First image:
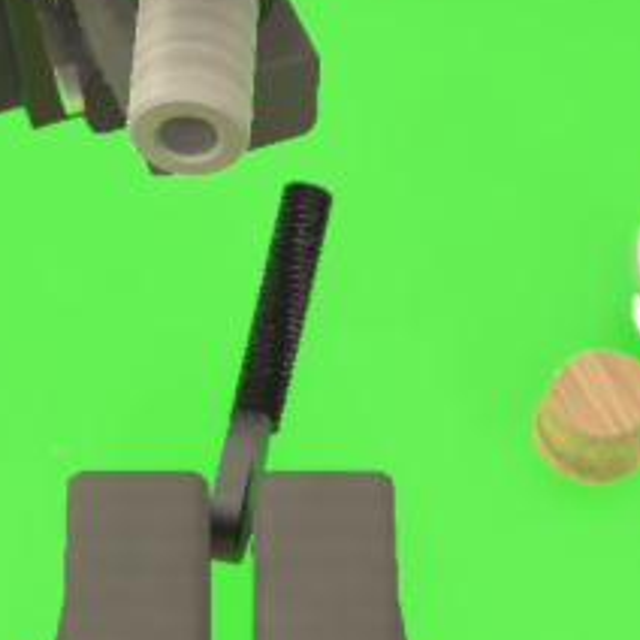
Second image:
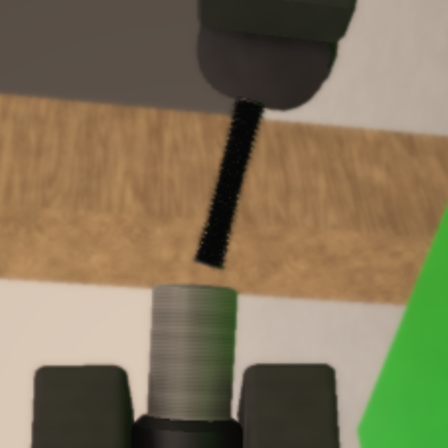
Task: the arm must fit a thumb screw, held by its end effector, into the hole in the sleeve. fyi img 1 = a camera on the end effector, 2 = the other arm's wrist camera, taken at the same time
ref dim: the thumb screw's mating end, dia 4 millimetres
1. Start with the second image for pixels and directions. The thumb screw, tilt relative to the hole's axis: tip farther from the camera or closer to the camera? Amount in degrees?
Farther, 10°
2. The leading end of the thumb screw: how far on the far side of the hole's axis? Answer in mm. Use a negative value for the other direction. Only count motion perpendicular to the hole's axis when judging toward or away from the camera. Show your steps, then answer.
The second image: tip at [208, 265], hole at [195, 286]
The first image: tip at [308, 192], hole at [188, 140]
Let g be the gap along the axis, d the offset away from the second image's camera, and s the offset to the right in the second image
s ≈ 1.3 mm
In the second image it looks 2.5 mm out along the axis: 1.0 g - 0.06 d = 2.5
In the first image it looks 9.1 mm across the axis (right is positive): 1.0 d + 0.09 s = 9.1
Solving: g = 3.0 mm, d = 9.0 mm
Final answer: 9.0
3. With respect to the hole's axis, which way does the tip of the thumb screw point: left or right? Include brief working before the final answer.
Tip at [208, 265]
20 mm back along its center line: [255, 84]
If it were straight, that would be at [217, 84]
The difference has a component of 36.7 px right
At about 9.09 px/mm, that's 36.7 / 9.09 = 4.0 mm
Its rear end leans asin(4.0 / 20) = 12° that way, so its tip points left
Final answer: Left
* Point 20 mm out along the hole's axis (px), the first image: [169, 380]
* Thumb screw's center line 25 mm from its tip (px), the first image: [232, 518]
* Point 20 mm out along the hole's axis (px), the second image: [205, 89]
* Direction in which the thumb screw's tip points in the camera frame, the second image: [-0.26, 0.93, 0.28]
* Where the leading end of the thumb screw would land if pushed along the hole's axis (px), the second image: [206, 292]
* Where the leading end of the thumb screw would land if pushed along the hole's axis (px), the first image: [310, 157]
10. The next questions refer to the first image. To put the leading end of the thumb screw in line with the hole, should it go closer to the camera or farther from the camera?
Closer
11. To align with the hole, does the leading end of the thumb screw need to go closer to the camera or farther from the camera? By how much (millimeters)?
Closer, 0.9 mm
